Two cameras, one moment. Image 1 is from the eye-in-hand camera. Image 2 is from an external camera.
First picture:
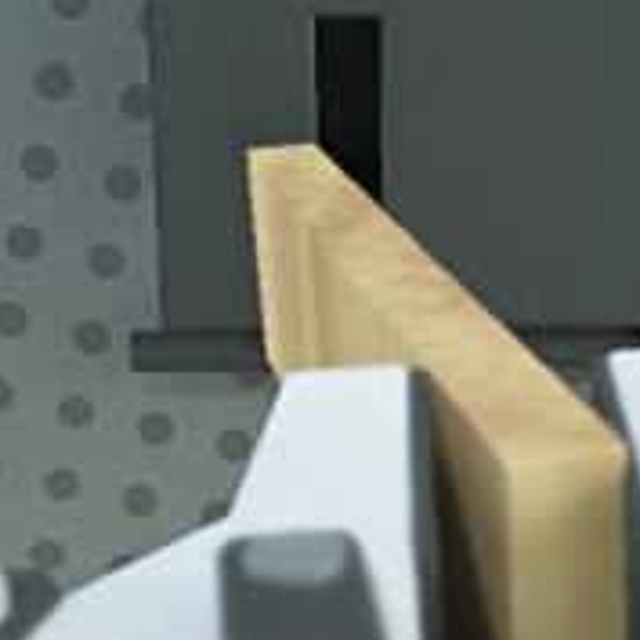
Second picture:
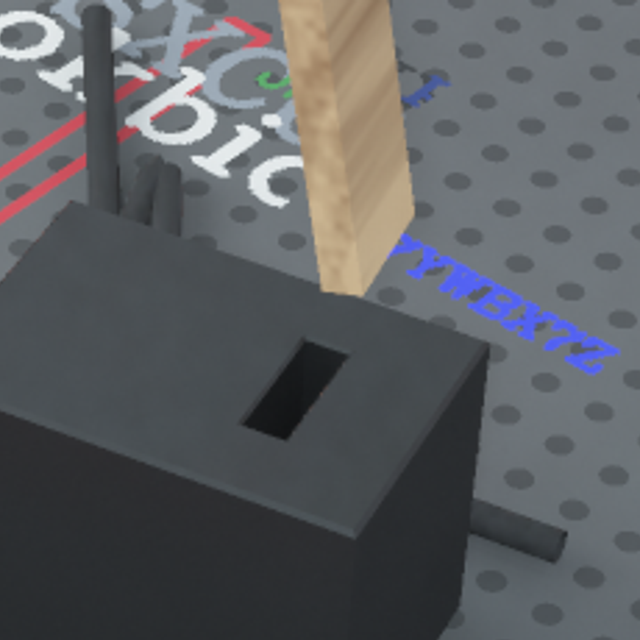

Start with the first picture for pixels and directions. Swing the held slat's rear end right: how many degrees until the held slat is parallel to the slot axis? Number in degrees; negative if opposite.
-11.2
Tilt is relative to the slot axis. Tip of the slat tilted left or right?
Left
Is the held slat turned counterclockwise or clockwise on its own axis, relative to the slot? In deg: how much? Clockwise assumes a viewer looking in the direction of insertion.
counterclockwise, 3.6 degrees
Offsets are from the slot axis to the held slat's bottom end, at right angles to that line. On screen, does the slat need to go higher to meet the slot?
Yes
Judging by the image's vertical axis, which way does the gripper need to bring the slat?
Up
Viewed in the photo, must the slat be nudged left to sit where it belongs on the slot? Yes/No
No
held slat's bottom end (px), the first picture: (289, 252)
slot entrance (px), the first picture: (349, 120)
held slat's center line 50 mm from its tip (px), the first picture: (394, 395)
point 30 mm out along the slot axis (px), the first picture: (347, 168)
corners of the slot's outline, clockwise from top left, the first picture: (313, 17), (381, 18), (383, 219), (317, 219)
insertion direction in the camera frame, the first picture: [-0.12, -0.30, 0.95]
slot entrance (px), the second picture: (296, 387)
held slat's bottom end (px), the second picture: (369, 253)
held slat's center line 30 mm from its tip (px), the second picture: (345, 78)
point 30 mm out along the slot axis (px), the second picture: (305, 230)
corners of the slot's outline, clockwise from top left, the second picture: (306, 337), (349, 352), (286, 438), (241, 422)
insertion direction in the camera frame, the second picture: [-0.04, 0.66, 0.75]
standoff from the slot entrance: 21.0 mm
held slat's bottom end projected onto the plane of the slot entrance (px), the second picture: (360, 360)
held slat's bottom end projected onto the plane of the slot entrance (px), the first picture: (296, 210)
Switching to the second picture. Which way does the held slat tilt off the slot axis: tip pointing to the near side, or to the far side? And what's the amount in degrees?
near side, 4.4 degrees
